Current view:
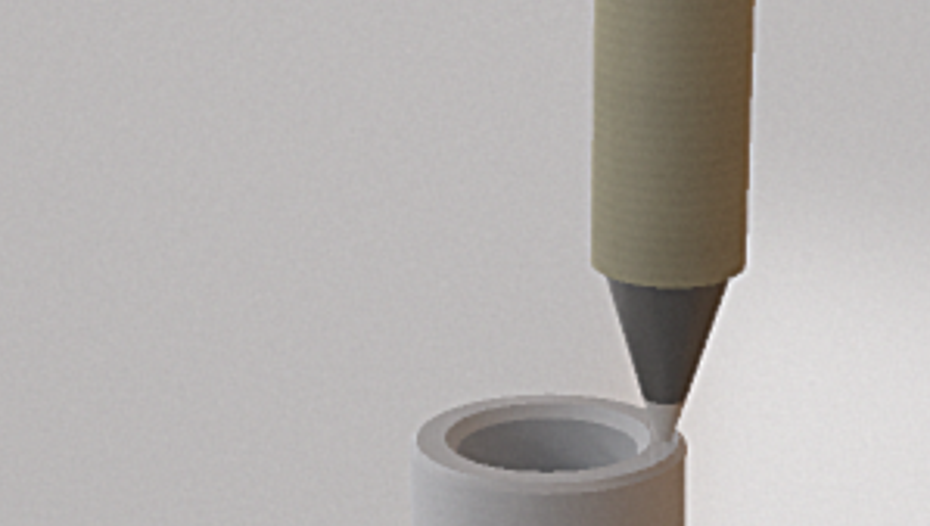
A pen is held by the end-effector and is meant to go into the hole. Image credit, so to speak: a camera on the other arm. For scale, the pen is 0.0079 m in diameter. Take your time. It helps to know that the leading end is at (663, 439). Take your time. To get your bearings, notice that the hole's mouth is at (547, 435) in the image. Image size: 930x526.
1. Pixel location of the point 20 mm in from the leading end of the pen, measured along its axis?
(672, 62)

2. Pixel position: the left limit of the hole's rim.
(457, 435)

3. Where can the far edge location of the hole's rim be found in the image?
(550, 406)

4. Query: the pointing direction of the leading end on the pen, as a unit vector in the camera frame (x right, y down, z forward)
[-0.01, 0.97, 0.24]

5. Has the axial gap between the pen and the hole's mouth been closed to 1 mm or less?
yes

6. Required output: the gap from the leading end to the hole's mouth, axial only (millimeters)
0.2 mm

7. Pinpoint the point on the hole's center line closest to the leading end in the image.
(547, 432)

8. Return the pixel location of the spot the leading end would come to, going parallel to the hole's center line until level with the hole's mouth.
(663, 442)

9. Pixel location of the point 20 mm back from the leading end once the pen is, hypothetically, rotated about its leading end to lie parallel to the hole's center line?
(667, 56)

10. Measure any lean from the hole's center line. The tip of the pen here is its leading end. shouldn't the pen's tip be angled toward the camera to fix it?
yes

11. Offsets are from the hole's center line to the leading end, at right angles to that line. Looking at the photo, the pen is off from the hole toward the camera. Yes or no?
Yes

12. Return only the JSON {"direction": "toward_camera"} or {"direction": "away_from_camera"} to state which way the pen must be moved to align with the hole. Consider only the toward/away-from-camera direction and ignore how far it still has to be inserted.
{"direction": "away_from_camera"}
